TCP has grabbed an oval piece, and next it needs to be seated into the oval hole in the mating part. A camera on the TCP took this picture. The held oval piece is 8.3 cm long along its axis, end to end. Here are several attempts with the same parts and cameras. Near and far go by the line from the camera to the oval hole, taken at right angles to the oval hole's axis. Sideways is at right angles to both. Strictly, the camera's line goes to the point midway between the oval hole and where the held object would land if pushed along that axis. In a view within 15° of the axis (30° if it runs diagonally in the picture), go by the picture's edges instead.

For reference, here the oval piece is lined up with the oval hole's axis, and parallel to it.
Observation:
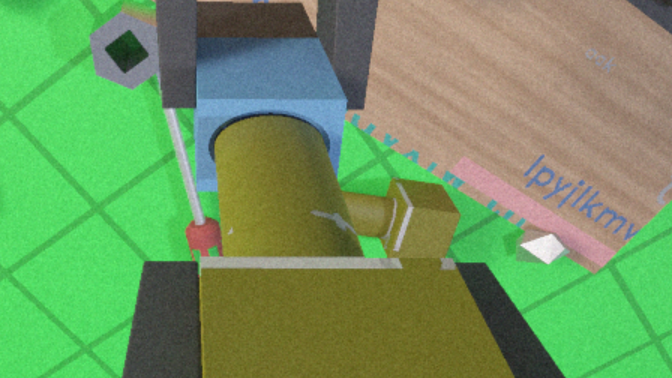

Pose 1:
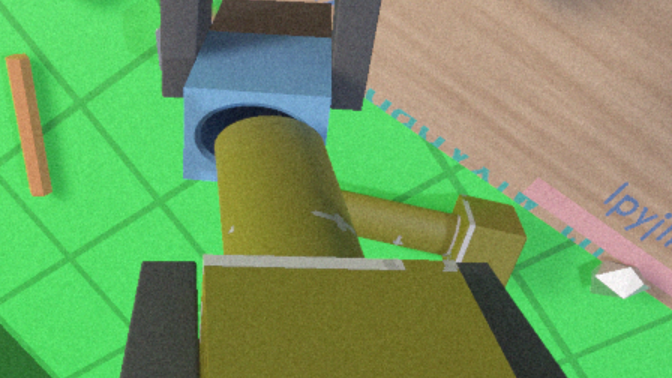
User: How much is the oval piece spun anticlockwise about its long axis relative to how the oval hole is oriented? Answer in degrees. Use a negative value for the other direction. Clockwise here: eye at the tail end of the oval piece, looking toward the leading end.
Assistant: -1.3

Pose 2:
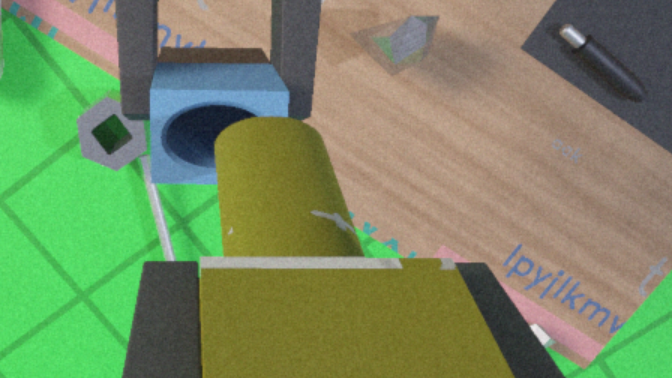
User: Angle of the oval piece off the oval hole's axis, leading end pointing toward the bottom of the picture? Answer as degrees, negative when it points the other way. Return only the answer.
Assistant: -11.3
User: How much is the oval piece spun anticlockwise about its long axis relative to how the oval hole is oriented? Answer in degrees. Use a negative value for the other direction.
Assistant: +0.2

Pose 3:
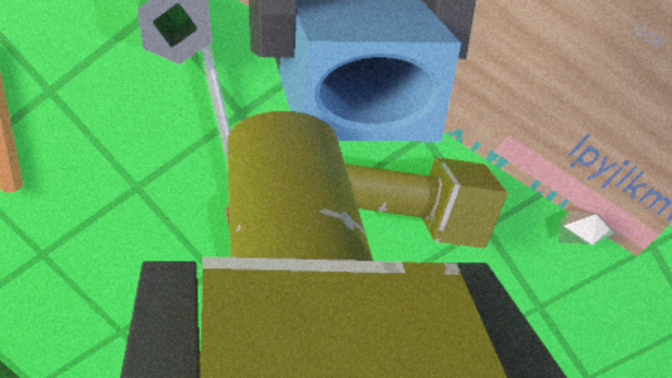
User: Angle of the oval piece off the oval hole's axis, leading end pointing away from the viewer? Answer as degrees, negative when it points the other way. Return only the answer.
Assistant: -0.3
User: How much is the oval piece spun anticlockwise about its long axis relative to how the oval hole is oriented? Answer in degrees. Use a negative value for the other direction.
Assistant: +0.1

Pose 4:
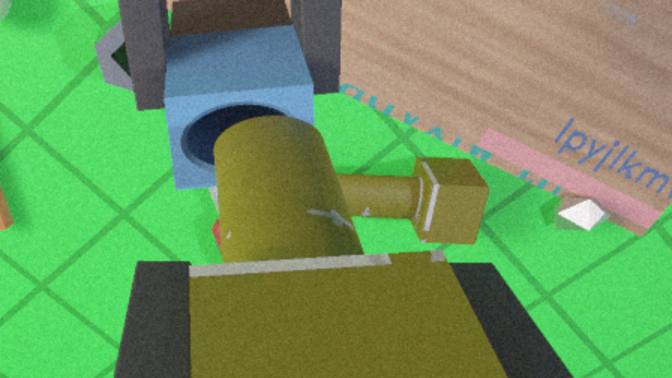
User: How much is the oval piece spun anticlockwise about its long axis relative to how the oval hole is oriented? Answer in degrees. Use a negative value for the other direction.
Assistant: -1.7
